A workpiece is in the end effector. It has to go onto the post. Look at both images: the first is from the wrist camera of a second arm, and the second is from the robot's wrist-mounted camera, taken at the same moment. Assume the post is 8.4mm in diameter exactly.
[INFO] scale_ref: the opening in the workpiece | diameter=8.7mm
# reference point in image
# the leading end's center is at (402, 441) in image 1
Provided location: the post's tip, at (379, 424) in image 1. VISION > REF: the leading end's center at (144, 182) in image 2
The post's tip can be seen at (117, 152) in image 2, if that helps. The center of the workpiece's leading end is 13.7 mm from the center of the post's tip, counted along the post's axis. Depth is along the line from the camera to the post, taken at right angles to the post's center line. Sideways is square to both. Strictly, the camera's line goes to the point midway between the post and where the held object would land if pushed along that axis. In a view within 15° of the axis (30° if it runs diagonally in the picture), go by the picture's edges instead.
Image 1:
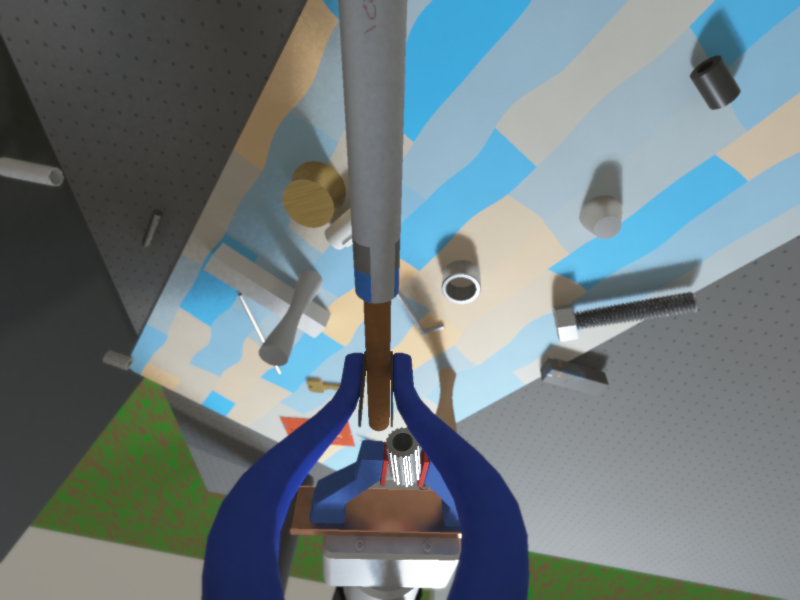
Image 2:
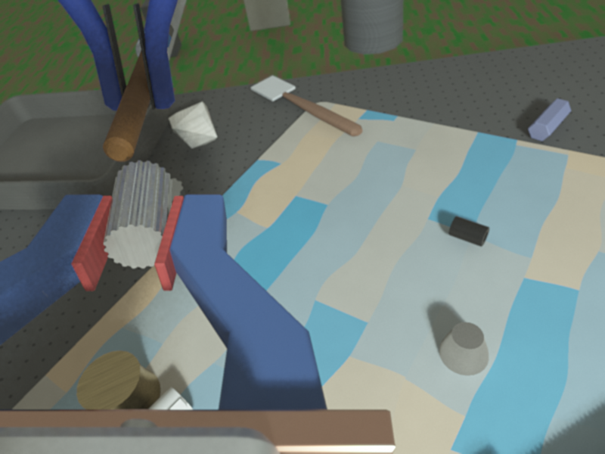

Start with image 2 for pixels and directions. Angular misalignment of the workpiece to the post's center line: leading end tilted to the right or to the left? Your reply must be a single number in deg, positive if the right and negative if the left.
-5
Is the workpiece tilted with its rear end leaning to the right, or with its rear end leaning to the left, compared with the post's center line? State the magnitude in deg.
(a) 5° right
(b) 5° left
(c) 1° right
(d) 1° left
a
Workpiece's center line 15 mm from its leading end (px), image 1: (404, 460)
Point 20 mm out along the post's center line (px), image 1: (379, 451)
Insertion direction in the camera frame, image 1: [0.02, -0.77, -0.63]
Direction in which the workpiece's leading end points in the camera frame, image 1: [-0.07, -0.77, -0.63]
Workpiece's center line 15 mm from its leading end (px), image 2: (140, 221)
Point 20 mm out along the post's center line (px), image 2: (101, 198)
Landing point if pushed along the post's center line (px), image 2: (152, 152)
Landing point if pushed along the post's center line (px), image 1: (403, 422)
